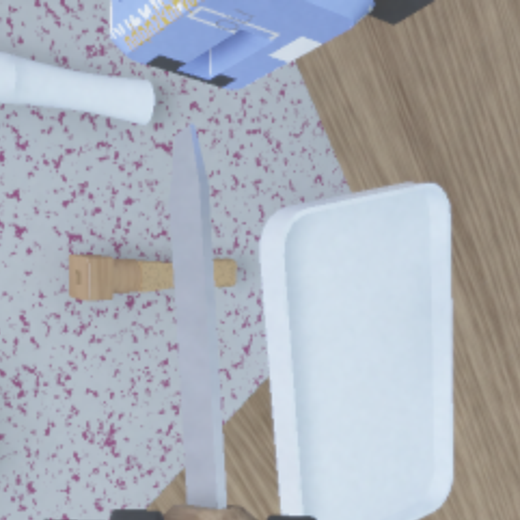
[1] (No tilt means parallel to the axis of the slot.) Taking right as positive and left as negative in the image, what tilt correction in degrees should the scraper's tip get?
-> 5.1°
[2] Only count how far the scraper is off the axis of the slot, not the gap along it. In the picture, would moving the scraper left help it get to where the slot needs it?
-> No
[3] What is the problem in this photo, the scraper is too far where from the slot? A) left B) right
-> A
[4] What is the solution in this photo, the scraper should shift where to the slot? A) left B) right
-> B
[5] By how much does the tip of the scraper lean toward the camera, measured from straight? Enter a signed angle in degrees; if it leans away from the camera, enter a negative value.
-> 4.1°
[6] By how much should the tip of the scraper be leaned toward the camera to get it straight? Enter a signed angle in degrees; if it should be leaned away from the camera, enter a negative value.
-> -4.1°
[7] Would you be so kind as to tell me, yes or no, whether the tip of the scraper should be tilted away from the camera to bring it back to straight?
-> Yes
